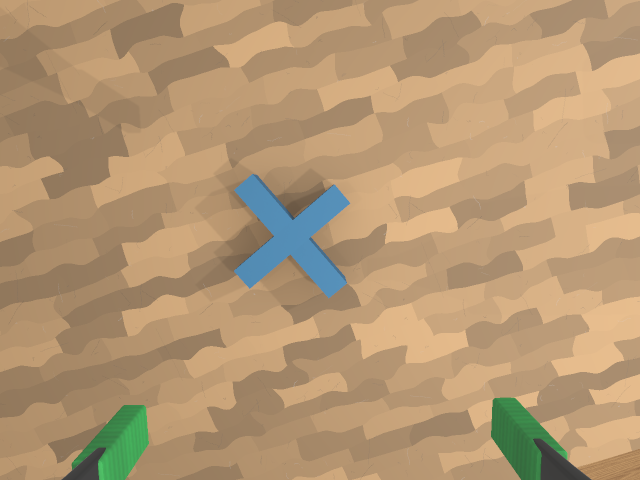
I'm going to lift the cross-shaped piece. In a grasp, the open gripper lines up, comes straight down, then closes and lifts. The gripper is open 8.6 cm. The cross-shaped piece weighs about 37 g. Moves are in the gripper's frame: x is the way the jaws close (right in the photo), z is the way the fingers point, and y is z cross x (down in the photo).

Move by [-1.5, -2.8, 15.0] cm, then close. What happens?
It's held firmly, and lifts cleanly.

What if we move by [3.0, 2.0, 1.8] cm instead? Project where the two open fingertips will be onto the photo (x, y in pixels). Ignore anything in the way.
[277, 446] and [560, 441]

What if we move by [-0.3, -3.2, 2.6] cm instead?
[165, 276] and [447, 271]

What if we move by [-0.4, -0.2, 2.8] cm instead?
[171, 365] and [439, 360]
